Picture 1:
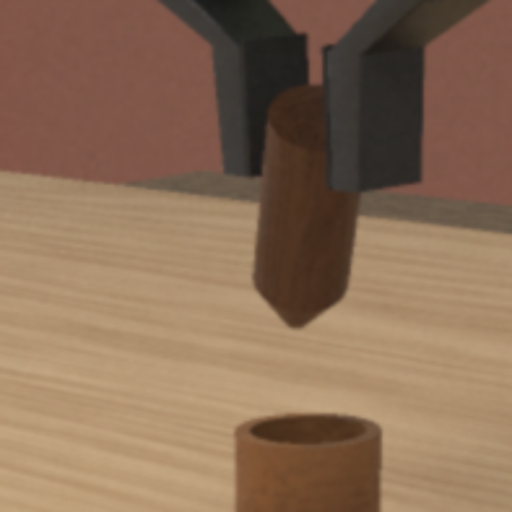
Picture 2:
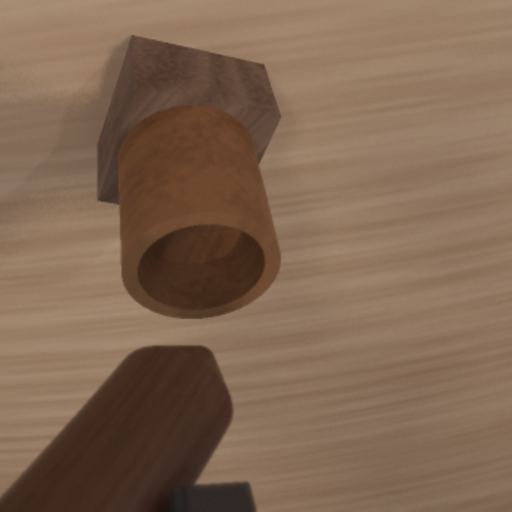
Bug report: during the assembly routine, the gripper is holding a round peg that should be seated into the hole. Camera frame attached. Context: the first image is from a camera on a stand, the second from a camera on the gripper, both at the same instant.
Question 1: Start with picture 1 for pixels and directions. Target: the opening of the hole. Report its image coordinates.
(307, 429)
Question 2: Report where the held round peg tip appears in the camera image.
(295, 321)
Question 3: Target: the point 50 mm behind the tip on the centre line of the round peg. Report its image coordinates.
(319, 121)
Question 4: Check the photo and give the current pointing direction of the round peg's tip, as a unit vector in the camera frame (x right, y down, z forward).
[-0.04, 0.62, 0.78]
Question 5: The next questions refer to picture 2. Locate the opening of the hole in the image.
(201, 269)
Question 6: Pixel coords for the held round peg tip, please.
(201, 357)
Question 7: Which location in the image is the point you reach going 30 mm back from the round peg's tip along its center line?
(113, 478)
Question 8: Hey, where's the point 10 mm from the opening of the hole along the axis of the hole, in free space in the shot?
(207, 311)
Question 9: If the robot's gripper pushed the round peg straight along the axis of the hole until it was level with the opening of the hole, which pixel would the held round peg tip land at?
(189, 251)
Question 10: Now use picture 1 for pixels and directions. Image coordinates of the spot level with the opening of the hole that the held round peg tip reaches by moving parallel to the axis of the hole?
(296, 436)
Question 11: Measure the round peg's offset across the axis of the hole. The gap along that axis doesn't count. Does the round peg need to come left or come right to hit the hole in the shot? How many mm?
Right, 2.3 mm
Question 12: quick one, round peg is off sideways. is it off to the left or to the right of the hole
to the left
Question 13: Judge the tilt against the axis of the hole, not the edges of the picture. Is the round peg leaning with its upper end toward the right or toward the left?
Its upper end is leaning toward the right.
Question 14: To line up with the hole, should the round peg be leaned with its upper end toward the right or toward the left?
Its upper end should be leaned toward the left.
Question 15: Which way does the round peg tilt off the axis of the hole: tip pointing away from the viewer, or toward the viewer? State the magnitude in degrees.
Away, 33 degrees
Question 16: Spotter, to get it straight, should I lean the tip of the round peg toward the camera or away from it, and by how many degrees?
Toward the camera, 33°
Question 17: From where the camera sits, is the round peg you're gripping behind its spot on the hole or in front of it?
In front
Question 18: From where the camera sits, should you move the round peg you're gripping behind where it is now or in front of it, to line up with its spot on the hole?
Behind
